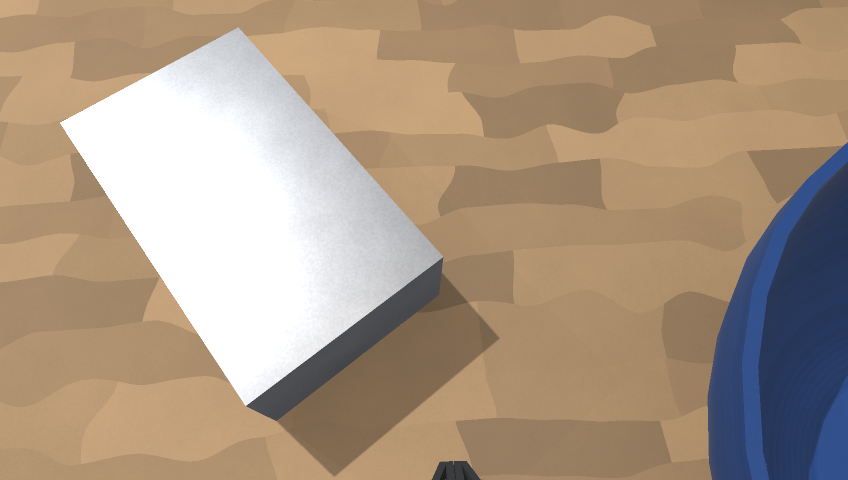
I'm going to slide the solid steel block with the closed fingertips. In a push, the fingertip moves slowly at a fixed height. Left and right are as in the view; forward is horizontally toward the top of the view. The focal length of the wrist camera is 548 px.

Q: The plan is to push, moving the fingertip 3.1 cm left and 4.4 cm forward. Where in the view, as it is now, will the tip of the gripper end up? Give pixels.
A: [347, 312]

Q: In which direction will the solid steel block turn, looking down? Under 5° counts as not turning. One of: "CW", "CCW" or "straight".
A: straight

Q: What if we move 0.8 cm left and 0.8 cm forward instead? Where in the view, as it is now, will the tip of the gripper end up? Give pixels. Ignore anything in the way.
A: [424, 436]
